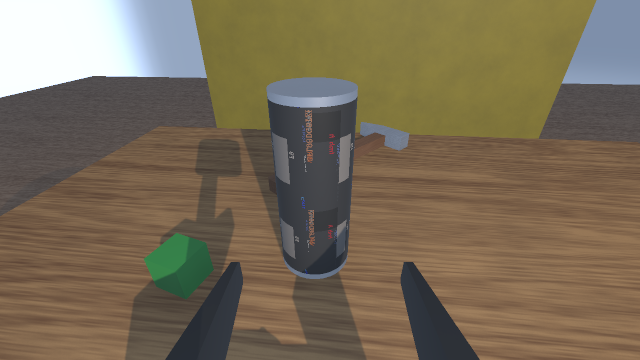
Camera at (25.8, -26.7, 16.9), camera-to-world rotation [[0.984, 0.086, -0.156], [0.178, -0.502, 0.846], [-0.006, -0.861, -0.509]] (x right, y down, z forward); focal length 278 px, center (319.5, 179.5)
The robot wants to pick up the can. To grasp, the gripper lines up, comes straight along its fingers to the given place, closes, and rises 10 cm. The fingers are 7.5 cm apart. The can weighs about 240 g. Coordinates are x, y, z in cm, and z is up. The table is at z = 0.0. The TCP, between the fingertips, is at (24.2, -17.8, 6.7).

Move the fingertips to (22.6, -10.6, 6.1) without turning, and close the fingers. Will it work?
Yes
